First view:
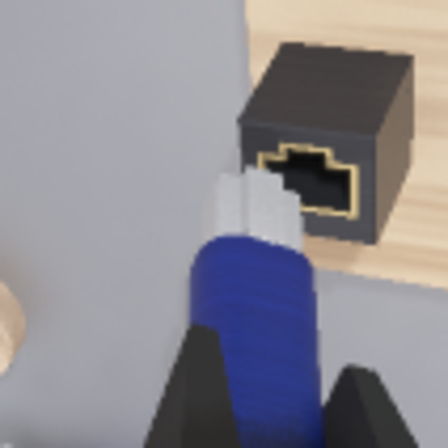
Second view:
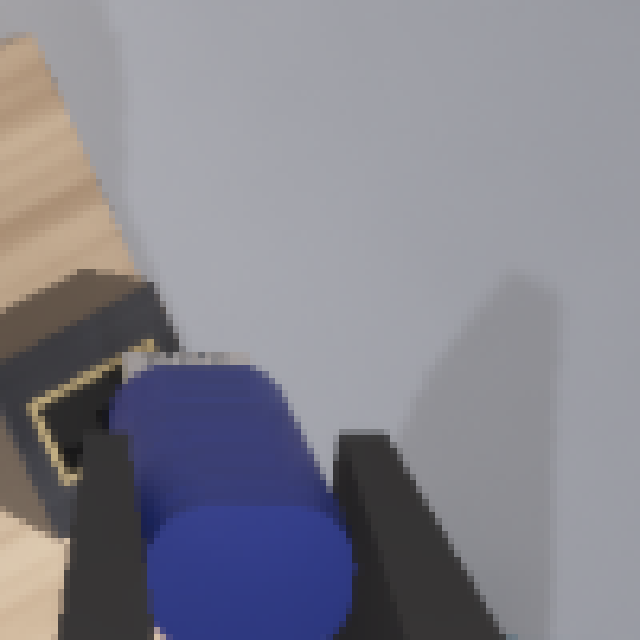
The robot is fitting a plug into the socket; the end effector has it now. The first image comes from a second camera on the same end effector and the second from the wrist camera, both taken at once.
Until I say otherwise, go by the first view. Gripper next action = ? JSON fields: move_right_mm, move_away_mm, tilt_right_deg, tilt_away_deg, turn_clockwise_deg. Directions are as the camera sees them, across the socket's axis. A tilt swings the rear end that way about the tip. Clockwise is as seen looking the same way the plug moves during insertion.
{"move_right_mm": 5.9, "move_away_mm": -2.8, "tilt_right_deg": -17, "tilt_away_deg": 8, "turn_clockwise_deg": -24}
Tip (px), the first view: (251, 200)
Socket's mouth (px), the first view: (307, 185)
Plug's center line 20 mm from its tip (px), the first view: (252, 298)
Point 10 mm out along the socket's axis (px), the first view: (284, 230)
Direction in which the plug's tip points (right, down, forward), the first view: [0.07, -0.70, 0.71]
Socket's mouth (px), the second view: (107, 412)
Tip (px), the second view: (183, 385)
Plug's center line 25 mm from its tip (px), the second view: (208, 461)
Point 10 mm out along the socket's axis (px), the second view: (146, 426)
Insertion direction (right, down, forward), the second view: [-0.30, -0.14, 0.94]
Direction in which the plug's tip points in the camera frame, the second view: [0.00, -0.28, 0.96]
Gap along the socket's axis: 4.6 mm
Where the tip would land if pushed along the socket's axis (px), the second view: (164, 379)
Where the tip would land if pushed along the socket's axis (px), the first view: (261, 180)
